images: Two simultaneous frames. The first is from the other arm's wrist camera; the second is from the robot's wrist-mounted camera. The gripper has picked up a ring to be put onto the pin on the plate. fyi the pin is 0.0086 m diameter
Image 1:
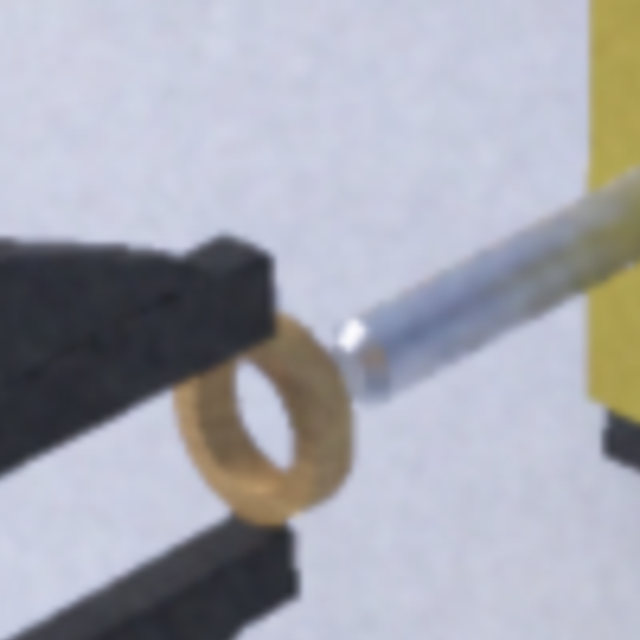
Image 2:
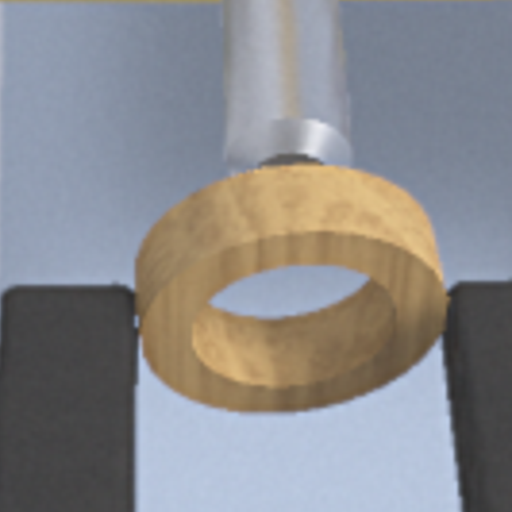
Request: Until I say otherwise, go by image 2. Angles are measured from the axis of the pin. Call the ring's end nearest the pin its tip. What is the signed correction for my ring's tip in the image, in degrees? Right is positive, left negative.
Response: 5°
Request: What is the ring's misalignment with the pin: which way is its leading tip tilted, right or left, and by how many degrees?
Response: Left, 5 degrees
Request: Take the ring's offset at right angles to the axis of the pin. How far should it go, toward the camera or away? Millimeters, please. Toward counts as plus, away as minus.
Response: -1 mm
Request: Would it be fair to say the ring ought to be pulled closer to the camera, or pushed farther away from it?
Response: pushed
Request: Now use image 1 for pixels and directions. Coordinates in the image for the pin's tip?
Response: (346, 371)
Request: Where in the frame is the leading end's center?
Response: (284, 406)
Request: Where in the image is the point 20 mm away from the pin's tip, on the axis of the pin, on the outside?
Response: (187, 456)
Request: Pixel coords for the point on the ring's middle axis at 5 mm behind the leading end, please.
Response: (245, 423)
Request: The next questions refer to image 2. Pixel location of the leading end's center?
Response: (283, 257)
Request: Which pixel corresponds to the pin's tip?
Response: (290, 178)
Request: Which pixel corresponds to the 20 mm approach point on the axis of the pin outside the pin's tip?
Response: (305, 434)
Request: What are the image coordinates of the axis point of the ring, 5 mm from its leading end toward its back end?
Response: (294, 322)
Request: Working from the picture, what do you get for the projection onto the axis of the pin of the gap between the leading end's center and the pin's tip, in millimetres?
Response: 7 mm
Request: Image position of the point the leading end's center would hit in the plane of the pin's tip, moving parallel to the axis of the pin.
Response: (279, 171)
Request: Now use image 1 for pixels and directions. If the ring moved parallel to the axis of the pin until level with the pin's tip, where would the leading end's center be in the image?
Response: (340, 376)
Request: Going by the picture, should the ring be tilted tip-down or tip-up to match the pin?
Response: tip-up
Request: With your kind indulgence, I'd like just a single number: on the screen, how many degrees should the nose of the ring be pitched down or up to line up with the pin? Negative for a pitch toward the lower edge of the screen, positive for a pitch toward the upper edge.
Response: +3°
